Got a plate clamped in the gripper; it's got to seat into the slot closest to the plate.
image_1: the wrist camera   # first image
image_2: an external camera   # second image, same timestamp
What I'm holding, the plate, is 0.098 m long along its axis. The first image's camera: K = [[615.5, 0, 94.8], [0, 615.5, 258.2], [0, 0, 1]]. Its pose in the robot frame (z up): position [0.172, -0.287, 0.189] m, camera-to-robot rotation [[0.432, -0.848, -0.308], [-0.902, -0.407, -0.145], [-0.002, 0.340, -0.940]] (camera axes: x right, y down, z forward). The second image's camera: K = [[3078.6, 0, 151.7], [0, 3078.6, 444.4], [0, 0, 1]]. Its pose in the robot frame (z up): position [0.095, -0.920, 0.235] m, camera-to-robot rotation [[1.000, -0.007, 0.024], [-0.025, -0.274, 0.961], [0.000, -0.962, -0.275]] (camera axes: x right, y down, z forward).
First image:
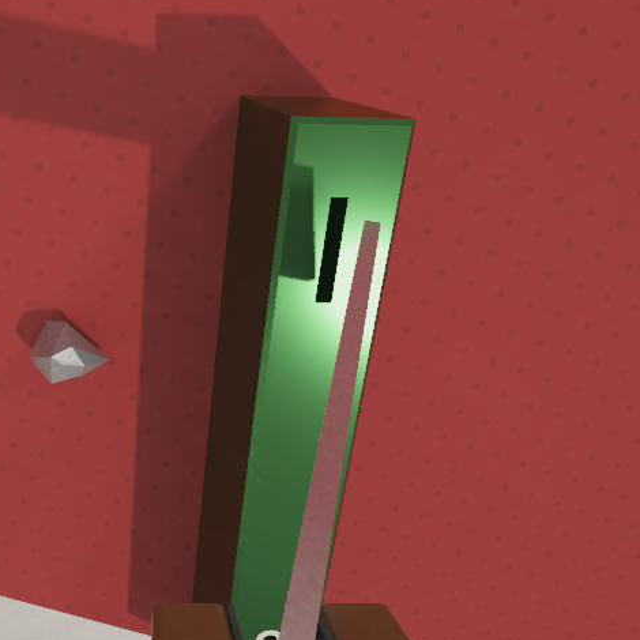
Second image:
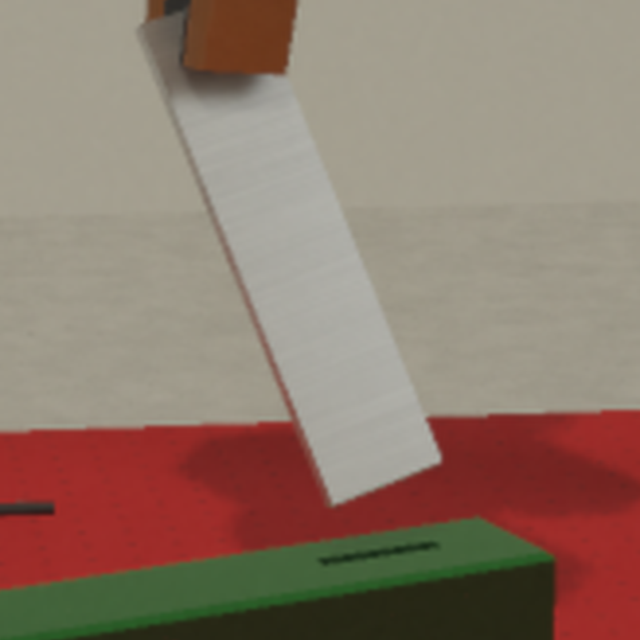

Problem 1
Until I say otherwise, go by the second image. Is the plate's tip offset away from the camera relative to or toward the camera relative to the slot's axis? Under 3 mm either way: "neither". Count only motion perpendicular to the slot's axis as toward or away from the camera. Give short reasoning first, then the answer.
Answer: The second image: tip at (385, 485), slot at (379, 553)
The first image: tip at (361, 273), slot at (331, 251)
Let g be the gap along the axis, d the offset away from the second image's camera, and s the offset to the right in the second image
s ≈ 0.8 mm
In the second image it looks 13.0 mm out along the axis: 0.95 g + 0.31 d = 13.0
In the first image it looks 7.6 mm out along the axis: 0.47 g - 0.87 d - 0.14 s = 7.6
Solving: g = 14.1 mm, d = -1.3 mm
Answer: neither
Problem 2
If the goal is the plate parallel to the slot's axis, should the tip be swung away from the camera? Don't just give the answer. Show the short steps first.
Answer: If it were straight, the plate would be seen about 73° from end-on
It's seen about 89° from end-on
Its rear end leans 89 - 73 = 16° away from the camera, so its tip points toward the camera
Answer: Yes
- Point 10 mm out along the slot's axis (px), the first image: (347, 266)
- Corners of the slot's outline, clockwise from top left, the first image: (330, 197), (348, 197), (331, 302), (314, 302)
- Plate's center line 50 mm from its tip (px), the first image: (330, 440)
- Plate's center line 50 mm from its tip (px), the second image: (287, 242)
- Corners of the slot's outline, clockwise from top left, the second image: (314, 559), (432, 541), (443, 546), (324, 565)
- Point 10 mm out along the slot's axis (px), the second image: (380, 503)
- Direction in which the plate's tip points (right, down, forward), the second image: [0.37, 0.93, -0.03]
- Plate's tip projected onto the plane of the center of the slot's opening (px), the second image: (383, 555)
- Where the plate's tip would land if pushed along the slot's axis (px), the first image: (337, 251)
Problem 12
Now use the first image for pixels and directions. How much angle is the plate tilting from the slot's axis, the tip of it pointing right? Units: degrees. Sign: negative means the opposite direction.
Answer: +25
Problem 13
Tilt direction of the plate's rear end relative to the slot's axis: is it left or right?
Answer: Left
